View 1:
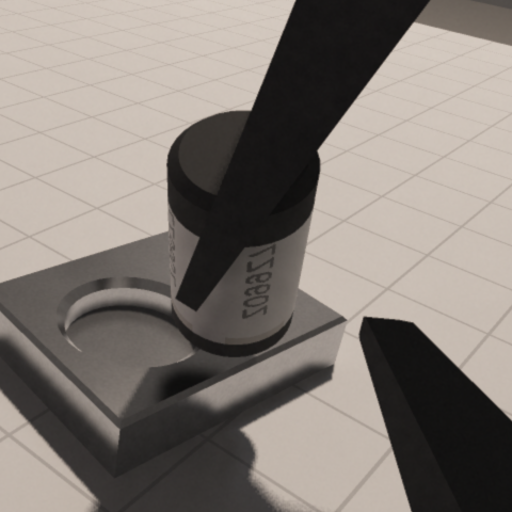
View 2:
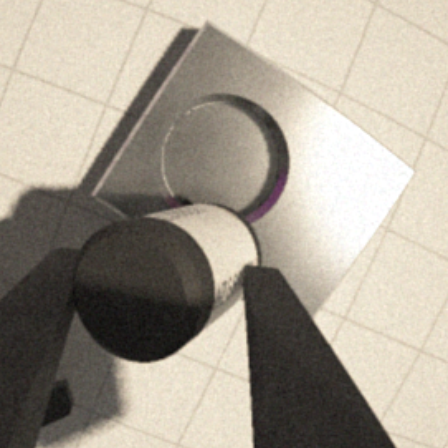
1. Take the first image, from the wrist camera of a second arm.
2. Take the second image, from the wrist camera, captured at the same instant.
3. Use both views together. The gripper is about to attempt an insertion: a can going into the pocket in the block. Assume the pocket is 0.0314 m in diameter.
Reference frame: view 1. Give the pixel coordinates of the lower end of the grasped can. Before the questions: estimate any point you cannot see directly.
[231, 311]
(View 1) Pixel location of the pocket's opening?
[133, 318]
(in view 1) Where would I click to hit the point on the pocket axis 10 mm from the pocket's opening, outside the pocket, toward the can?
[137, 281]
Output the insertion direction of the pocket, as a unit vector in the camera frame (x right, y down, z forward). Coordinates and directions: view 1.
[-0.09, 0.84, 0.54]
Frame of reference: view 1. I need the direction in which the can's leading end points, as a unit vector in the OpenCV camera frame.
[0.07, 0.60, 0.80]
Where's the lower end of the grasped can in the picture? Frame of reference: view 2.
[213, 254]
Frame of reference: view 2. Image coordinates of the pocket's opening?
[222, 162]
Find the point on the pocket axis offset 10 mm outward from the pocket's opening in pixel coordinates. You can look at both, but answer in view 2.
[225, 164]
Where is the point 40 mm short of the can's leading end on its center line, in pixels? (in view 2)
[140, 290]
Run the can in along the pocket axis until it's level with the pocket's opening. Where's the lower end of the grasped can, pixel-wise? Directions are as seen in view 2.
[211, 246]
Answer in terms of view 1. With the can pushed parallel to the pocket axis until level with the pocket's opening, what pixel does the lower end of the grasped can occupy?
[223, 349]
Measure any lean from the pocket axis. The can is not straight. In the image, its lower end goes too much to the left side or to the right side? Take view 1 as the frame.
right
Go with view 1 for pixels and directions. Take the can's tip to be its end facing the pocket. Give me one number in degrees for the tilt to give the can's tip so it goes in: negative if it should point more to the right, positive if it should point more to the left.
+6°
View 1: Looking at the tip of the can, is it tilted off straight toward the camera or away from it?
Away
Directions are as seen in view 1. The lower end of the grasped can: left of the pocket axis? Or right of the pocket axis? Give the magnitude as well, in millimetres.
Right, 21.1 mm
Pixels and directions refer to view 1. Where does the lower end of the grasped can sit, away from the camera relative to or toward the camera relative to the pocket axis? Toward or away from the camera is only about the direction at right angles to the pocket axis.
Toward
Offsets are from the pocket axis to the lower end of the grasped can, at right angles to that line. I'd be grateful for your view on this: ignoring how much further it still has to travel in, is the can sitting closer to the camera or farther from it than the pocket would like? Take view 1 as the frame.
closer
